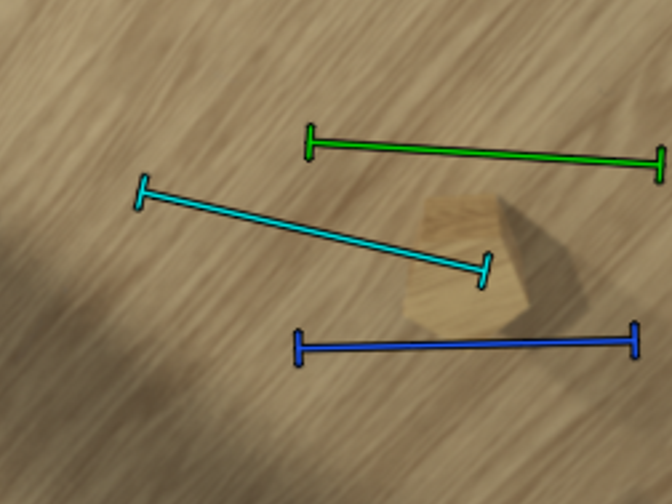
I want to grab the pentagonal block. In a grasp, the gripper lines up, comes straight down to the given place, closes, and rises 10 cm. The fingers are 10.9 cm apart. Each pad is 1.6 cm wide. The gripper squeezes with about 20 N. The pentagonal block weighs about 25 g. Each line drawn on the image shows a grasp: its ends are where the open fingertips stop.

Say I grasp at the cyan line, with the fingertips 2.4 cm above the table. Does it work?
No
